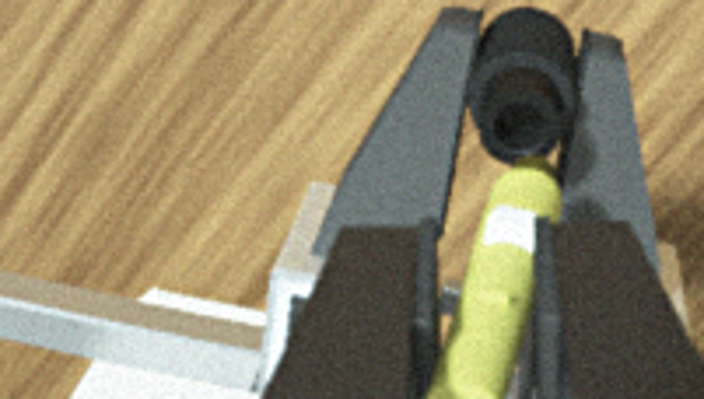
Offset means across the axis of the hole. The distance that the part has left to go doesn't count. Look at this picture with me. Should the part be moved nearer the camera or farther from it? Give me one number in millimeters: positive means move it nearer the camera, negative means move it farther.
+3 mm
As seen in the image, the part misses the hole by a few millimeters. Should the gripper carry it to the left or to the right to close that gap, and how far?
To the left, 2 mm
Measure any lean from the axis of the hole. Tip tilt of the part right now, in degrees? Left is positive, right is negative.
-6°
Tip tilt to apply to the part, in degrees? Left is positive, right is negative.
+6°
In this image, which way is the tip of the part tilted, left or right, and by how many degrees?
Right, 6 degrees
